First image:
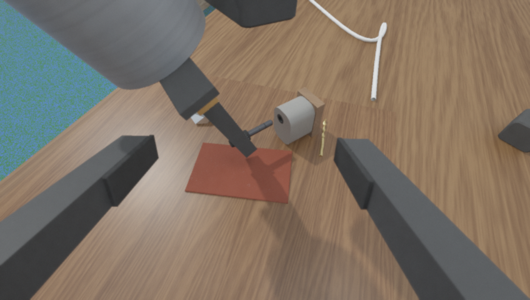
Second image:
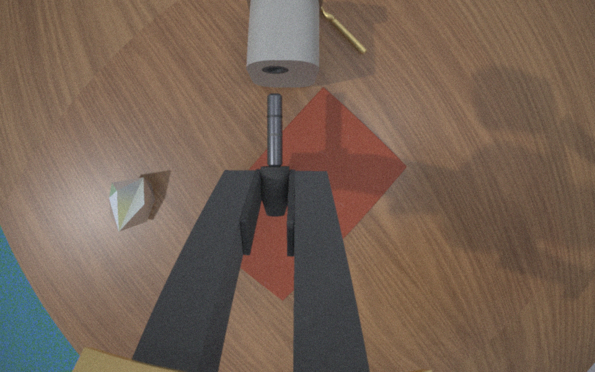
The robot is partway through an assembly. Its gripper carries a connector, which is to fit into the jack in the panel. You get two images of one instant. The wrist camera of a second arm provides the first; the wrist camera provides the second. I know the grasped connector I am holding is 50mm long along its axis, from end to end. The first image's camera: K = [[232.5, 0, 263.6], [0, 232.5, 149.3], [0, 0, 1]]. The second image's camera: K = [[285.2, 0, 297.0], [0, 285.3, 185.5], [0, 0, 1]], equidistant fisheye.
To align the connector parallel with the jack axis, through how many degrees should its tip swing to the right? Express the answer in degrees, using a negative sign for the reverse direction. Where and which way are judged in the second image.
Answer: 1
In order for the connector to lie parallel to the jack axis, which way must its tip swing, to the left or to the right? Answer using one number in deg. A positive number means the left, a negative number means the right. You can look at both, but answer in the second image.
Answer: -1
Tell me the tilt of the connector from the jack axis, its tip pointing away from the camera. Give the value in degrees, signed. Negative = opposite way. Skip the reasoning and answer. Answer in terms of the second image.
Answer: -1
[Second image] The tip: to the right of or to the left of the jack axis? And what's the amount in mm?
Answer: right, 0.1 mm
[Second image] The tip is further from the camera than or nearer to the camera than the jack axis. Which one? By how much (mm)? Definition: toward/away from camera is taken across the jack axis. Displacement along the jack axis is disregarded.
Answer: nearer, 2.1 mm
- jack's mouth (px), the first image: (280, 118)
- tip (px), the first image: (271, 121)
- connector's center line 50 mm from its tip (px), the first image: (230, 144)
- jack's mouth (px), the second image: (275, 69)
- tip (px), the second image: (274, 94)
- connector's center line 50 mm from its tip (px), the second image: (275, 214)
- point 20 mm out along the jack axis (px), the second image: (274, 115)
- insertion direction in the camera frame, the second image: [0.01, -0.99, -0.11]
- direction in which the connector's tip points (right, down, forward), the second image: [0.00, -0.99, -0.13]
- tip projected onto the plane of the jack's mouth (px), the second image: (275, 68)
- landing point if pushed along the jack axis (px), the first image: (280, 117)
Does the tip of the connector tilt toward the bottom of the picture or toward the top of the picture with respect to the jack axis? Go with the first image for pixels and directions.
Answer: up
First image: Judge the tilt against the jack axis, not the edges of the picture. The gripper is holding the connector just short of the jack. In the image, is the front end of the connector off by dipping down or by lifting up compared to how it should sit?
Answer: up
